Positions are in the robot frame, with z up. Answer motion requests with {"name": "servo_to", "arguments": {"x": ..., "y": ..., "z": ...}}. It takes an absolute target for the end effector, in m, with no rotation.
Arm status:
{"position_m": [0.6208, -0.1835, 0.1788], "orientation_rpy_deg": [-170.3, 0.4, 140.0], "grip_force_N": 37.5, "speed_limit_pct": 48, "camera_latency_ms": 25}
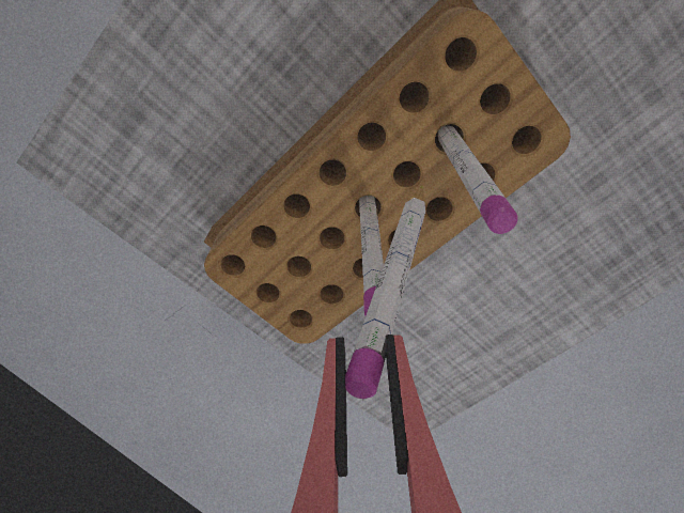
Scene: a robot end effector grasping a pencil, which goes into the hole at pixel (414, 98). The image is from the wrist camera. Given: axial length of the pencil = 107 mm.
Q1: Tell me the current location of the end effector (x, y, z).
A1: [0.6208, -0.1835, 0.1788]
